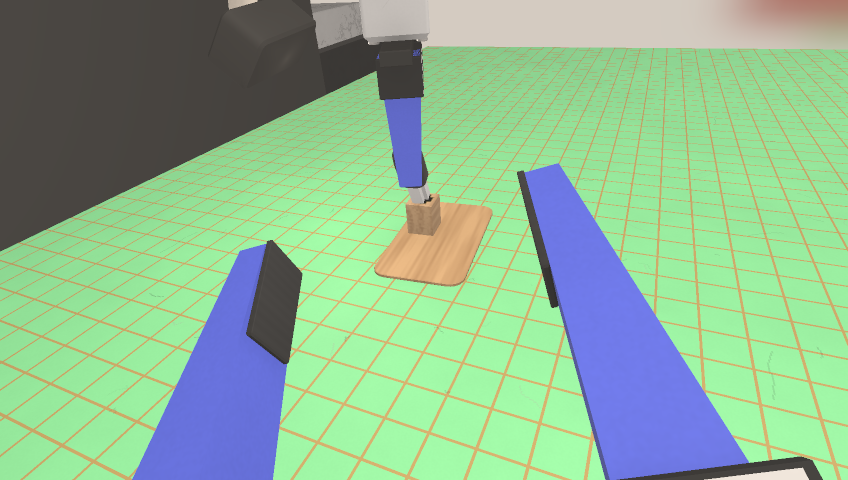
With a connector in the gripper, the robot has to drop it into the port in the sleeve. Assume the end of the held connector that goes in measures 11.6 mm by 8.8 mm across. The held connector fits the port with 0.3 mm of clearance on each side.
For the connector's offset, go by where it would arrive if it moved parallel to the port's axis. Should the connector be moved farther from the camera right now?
Yes
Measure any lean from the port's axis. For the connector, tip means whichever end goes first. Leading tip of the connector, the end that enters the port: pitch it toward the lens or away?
Toward the lens
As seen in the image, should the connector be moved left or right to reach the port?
Right
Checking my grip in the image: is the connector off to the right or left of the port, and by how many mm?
Left, 1.3 mm
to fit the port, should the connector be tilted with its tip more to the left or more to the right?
left
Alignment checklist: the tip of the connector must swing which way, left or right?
left
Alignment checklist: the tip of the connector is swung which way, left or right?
right
